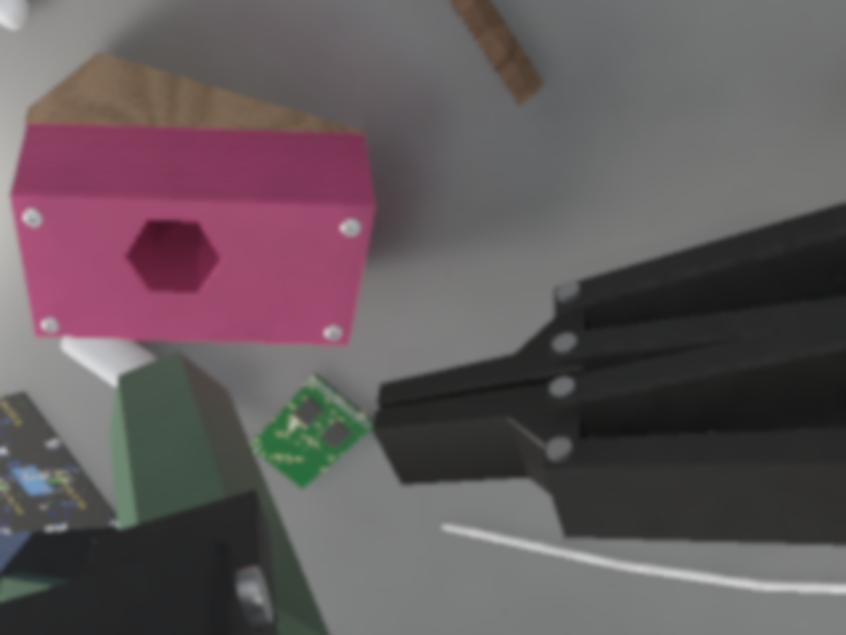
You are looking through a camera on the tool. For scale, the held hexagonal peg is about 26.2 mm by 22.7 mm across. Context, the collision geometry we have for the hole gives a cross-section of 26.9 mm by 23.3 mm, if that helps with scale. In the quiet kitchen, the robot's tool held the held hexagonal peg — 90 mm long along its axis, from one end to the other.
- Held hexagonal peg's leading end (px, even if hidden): [167, 410]

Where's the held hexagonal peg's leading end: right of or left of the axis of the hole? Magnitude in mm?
0.7 mm right

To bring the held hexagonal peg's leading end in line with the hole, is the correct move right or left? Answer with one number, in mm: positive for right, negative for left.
-0.7

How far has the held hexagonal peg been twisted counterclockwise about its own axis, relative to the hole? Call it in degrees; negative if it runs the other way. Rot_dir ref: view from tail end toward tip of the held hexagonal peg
+19.0

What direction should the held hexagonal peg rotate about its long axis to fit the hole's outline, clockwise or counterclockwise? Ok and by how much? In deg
19.0 degrees clockwise
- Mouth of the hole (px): [173, 259]
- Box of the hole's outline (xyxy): [128, 220, 218, 294]

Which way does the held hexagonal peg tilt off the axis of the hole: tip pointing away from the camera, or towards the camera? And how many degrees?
23.3 degrees away

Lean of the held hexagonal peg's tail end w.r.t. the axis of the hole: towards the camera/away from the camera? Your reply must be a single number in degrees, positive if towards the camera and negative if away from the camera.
+23.3
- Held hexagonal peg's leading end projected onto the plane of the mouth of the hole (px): [180, 185]

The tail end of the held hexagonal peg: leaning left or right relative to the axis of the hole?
Right
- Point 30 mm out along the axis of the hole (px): [169, 330]
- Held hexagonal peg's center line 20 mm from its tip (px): [177, 451]

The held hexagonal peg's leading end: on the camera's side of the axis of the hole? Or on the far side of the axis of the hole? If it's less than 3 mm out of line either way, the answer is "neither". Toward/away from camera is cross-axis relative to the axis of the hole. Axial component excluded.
Camera's side

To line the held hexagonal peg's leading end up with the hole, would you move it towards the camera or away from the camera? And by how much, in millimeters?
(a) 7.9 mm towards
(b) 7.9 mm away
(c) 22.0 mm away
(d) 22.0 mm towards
c
